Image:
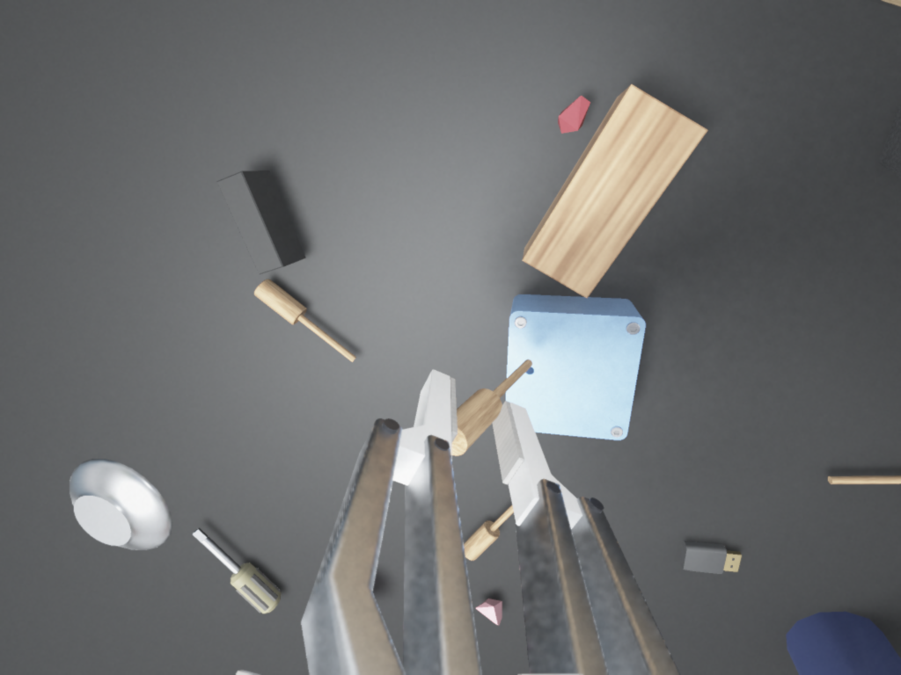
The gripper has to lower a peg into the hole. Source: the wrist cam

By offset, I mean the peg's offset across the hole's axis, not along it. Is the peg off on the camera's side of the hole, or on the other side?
the camera's side

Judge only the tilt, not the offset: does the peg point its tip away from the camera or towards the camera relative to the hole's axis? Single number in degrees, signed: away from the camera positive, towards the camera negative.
-1

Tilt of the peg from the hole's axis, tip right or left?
right

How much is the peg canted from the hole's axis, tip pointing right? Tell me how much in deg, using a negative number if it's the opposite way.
21

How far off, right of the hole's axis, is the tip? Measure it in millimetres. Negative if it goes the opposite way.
-0.7
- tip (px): (528, 363)
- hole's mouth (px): (529, 370)
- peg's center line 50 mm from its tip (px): (478, 412)
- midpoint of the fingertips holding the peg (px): (474, 400)
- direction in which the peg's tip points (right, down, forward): [0.53, -0.34, 0.78]
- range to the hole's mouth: 23.0 cm
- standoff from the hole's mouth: 14.9 mm
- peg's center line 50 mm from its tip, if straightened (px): (525, 418)
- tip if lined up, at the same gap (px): (529, 383)
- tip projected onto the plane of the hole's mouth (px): (529, 351)
